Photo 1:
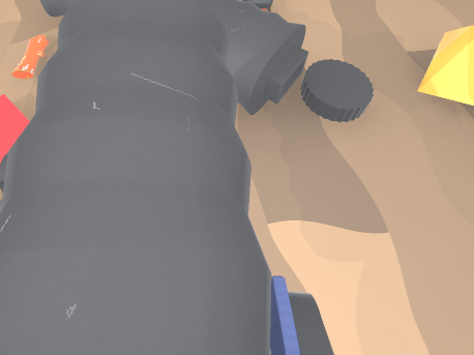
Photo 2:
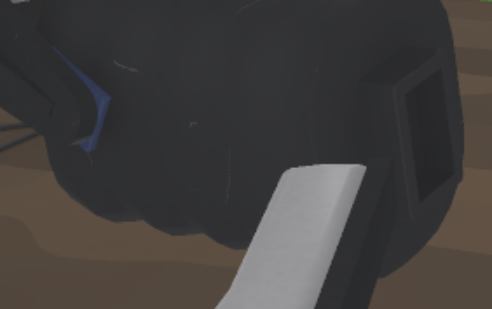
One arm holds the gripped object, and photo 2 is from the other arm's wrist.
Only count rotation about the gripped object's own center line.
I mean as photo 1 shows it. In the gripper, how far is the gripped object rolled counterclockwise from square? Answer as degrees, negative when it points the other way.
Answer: -12.9

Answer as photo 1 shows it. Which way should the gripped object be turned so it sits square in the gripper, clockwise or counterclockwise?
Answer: counterclockwise

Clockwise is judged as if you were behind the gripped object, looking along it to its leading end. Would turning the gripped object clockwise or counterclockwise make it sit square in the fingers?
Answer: counterclockwise

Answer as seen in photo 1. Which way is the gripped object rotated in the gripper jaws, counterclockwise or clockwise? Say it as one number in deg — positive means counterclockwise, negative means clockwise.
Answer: -12.9

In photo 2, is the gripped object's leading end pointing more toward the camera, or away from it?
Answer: toward
